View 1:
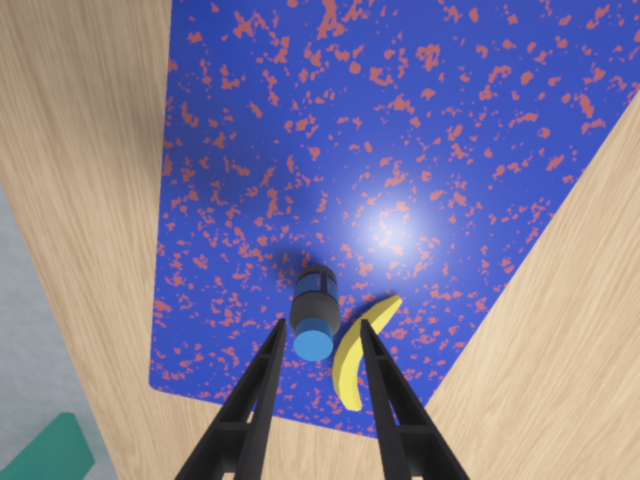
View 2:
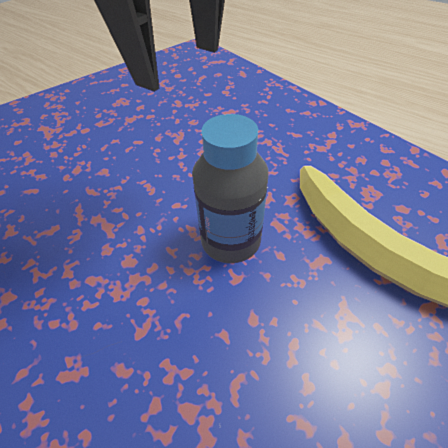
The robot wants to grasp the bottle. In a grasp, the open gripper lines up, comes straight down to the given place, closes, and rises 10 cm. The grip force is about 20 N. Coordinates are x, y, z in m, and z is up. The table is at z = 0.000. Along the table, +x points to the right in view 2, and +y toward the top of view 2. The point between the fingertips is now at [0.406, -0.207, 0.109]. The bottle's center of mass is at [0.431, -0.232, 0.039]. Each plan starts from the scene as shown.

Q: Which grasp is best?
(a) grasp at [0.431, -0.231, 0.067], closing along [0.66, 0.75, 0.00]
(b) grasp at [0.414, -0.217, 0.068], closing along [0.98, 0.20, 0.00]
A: (a)
